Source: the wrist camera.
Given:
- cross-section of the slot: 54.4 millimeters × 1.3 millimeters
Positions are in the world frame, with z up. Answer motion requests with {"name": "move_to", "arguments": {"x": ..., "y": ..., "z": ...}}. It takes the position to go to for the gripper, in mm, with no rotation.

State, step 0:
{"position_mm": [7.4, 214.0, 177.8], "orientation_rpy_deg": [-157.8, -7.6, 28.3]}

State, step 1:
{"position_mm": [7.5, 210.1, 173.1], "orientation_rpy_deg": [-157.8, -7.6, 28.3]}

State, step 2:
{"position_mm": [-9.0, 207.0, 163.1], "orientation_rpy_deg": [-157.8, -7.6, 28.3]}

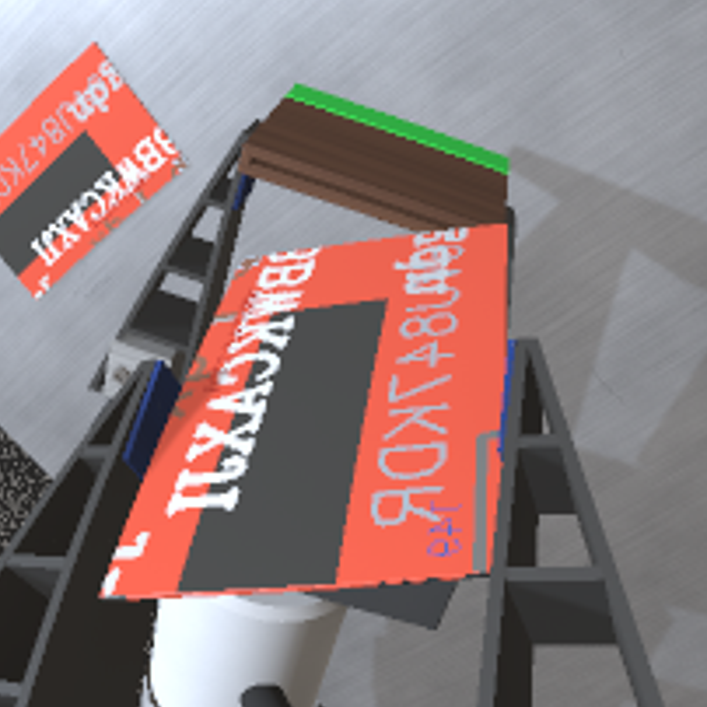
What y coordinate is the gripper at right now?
207.0

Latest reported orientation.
[-157.8, -7.6, 28.3]
